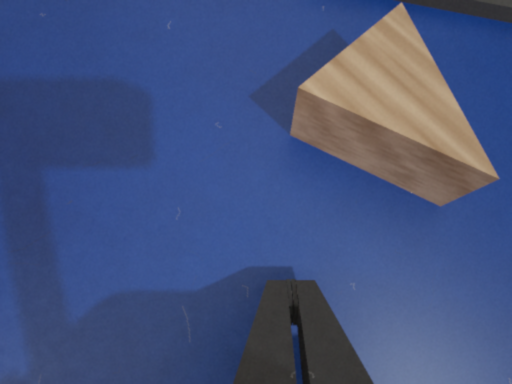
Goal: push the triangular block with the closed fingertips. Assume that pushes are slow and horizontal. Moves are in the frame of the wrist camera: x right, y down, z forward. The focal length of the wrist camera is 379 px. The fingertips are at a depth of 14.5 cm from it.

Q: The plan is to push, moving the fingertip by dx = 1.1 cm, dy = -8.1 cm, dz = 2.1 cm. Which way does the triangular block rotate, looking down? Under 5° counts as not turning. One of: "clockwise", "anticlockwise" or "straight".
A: clockwise
